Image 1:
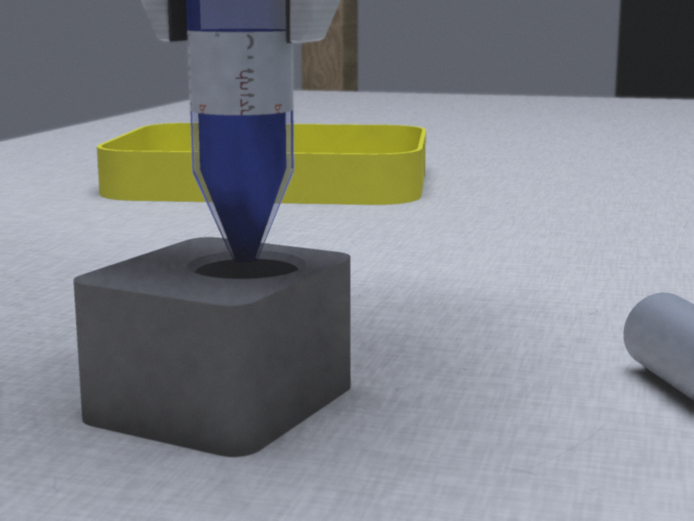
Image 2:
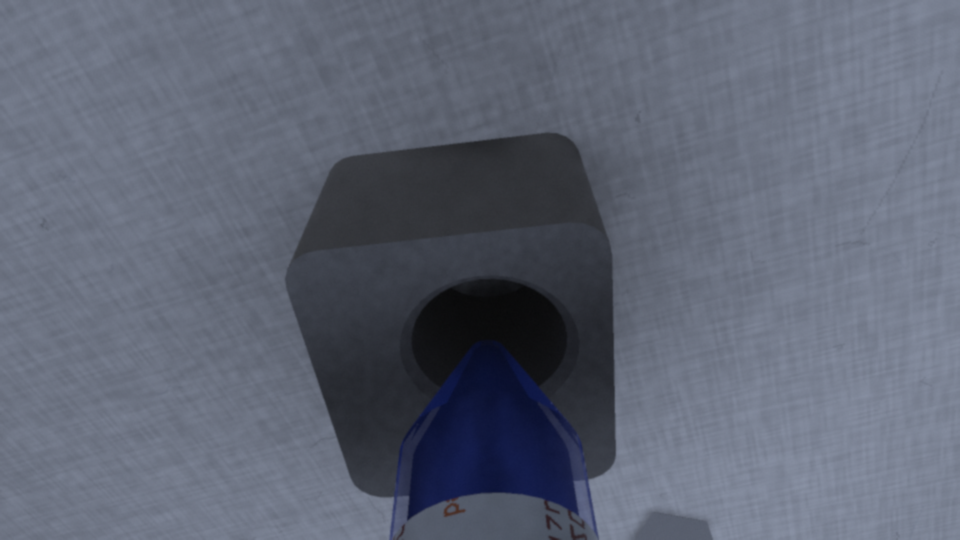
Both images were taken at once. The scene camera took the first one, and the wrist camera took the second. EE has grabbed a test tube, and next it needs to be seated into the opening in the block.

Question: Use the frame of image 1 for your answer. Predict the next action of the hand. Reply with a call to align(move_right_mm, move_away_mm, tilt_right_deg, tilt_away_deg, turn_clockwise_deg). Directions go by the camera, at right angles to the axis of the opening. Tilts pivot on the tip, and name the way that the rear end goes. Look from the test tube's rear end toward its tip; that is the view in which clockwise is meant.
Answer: align(0.3, -0.2, 0, 0, 0)

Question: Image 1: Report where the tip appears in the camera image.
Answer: (245, 259)

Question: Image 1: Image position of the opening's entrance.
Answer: (246, 264)

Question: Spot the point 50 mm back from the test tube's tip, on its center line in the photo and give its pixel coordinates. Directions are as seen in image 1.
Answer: (241, 82)

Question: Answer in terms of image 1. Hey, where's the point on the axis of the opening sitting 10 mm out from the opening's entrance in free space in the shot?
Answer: (245, 229)

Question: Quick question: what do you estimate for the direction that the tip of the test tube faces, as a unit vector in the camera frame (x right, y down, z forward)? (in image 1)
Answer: [0.00, 0.97, 0.24]

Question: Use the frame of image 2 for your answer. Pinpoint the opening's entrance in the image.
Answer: (489, 350)

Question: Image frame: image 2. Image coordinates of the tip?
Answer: (487, 354)

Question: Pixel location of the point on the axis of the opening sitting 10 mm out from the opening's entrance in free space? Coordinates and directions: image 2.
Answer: (490, 387)

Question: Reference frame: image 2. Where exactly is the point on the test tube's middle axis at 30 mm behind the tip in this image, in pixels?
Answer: (491, 486)

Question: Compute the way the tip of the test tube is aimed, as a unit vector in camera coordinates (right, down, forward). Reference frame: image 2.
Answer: [-0.01, -0.54, 0.84]

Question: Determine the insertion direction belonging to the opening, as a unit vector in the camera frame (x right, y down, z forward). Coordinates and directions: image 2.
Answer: [-0.01, -0.54, 0.84]

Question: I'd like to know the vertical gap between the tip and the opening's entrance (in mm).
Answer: 1.2 mm

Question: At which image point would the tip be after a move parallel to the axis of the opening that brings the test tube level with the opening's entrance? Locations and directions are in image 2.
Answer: (487, 350)

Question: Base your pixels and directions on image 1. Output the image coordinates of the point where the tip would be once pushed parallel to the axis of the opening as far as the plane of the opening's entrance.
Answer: (245, 263)
